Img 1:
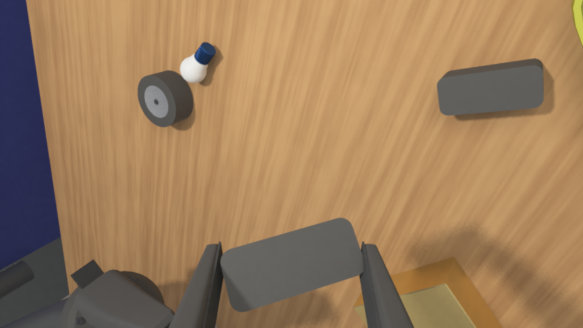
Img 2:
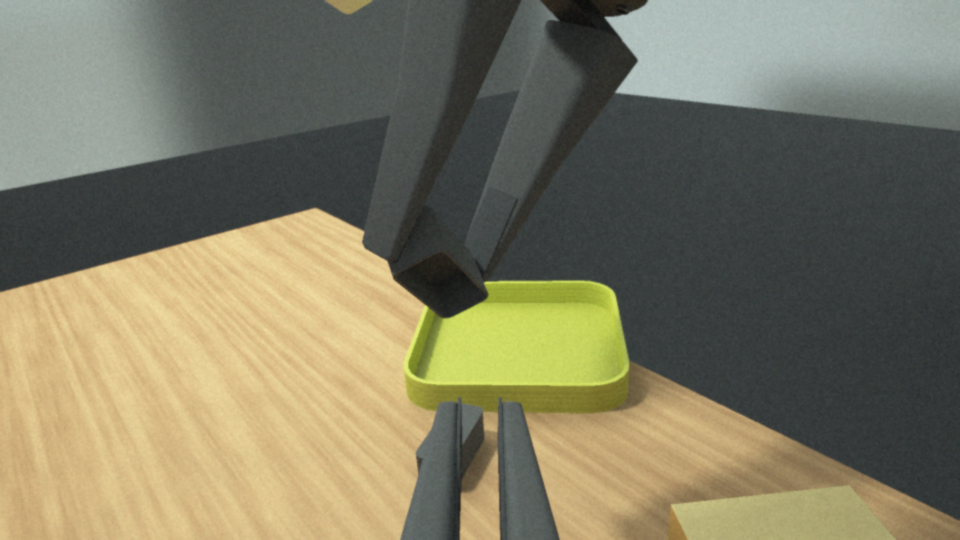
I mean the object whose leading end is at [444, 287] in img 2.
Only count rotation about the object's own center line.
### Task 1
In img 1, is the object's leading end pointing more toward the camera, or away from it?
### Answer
away
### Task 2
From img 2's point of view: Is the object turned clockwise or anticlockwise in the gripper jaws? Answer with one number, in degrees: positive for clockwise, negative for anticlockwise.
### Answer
16.8
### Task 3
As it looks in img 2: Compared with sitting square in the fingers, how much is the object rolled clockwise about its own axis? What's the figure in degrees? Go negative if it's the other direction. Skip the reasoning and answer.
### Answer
16.8
